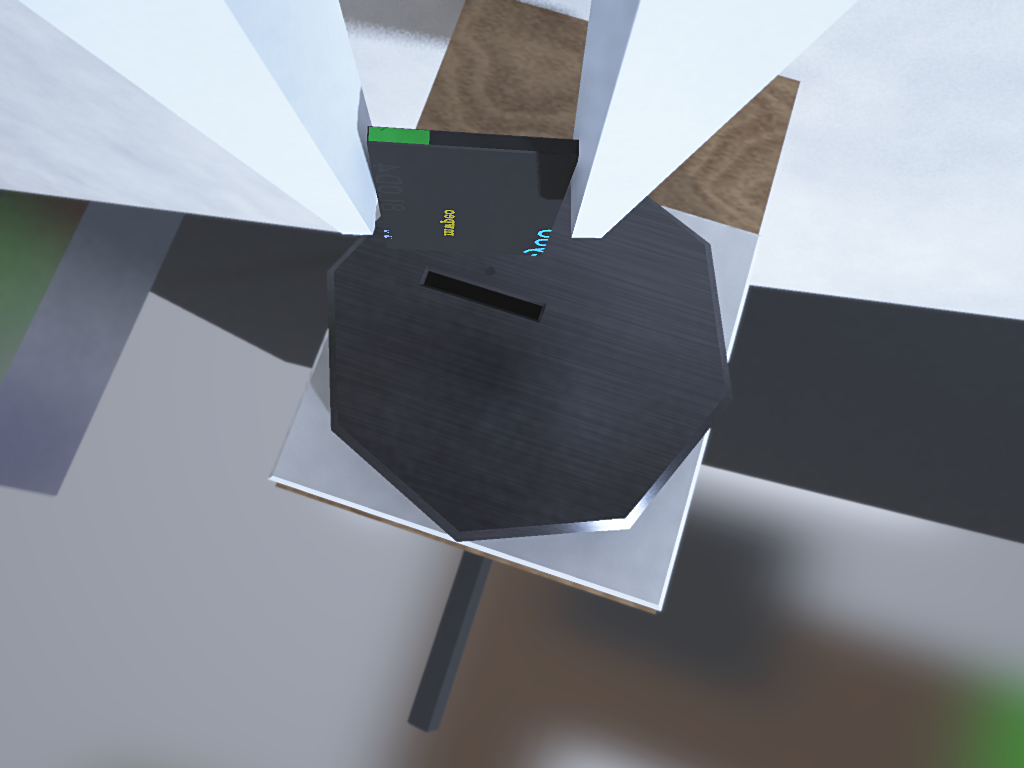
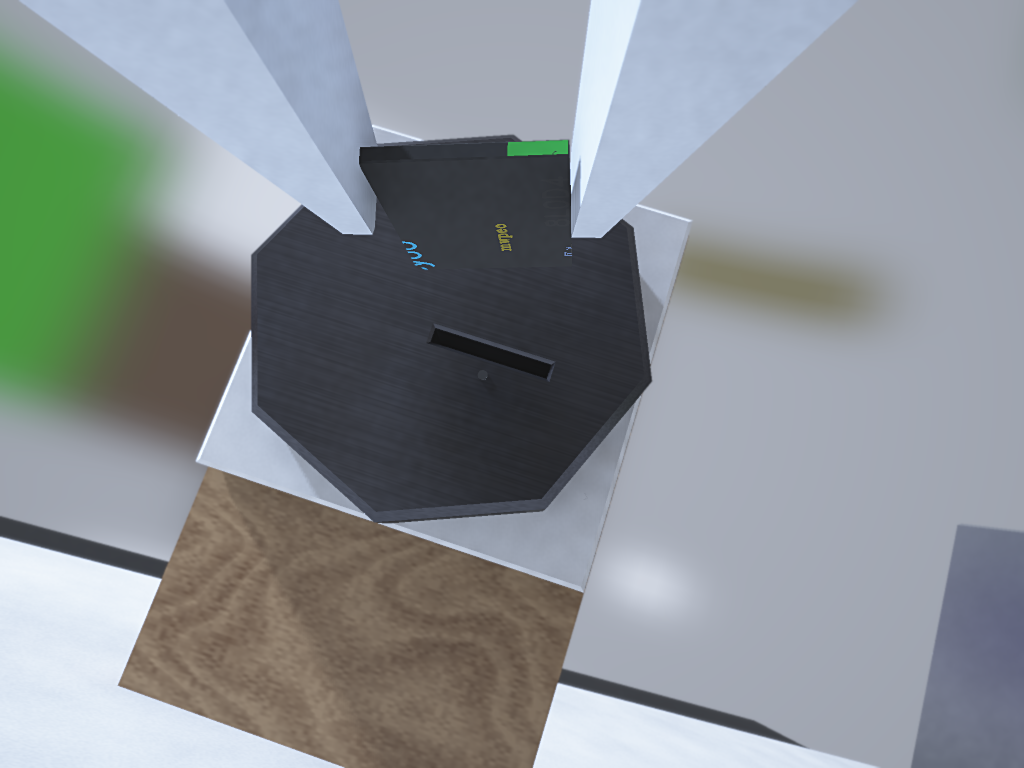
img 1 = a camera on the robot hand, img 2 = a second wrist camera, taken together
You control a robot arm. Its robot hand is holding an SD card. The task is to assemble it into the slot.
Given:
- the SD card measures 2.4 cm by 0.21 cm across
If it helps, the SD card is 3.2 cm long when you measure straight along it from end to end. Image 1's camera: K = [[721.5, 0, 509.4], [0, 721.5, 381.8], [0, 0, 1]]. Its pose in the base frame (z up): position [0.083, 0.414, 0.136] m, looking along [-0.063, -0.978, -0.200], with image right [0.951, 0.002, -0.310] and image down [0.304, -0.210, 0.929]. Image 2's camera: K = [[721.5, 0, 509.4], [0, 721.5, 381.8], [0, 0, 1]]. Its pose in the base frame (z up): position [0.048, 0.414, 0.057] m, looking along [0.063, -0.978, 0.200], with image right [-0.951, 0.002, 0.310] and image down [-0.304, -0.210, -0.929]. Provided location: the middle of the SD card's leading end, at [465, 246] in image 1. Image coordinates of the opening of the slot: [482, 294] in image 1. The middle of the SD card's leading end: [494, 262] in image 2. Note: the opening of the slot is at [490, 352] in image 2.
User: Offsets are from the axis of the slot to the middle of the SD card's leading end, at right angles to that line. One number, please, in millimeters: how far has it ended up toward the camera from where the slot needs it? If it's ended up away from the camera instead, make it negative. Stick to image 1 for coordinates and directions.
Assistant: +4.7 mm

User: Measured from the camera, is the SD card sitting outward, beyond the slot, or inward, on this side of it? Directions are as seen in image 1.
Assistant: Inward

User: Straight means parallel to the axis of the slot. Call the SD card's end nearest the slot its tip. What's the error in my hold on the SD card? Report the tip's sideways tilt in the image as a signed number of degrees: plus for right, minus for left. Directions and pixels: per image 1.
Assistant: -5°

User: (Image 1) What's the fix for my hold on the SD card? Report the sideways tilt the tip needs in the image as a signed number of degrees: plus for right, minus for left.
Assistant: 5°

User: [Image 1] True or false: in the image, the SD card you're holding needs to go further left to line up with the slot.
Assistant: False

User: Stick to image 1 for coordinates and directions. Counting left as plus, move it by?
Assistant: -2.1 mm

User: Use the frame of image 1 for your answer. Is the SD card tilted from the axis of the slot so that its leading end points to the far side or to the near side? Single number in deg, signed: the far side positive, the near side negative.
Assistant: +2

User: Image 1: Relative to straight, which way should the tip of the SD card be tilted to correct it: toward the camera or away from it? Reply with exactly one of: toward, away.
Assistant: toward

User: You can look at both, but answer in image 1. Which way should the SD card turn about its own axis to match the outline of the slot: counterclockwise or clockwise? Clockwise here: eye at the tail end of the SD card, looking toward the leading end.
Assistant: Clockwise

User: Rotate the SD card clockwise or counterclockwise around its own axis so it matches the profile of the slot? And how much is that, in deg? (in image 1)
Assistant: Clockwise, 17°
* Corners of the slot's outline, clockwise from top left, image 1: [428, 269], [542, 305], [538, 319], [423, 283]
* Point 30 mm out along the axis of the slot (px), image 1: [476, 234]
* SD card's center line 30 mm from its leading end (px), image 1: [474, 149]
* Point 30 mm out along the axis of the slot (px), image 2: [486, 306]
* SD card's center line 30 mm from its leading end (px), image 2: [465, 160]
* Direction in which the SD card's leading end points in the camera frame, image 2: [0.09, 0.23, 0.97]
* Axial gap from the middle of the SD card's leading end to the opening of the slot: 3.68 cm
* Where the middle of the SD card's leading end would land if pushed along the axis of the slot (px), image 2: [497, 329]
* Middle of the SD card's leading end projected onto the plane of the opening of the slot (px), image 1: [475, 316]

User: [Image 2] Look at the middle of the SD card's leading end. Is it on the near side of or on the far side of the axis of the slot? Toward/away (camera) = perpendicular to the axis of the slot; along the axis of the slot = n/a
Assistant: Far side

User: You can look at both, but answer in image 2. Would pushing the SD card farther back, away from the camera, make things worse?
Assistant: Yes

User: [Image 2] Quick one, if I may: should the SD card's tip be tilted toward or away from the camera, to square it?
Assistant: Away

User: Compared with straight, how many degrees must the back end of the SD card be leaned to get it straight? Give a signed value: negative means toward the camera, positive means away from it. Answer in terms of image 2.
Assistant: -2°
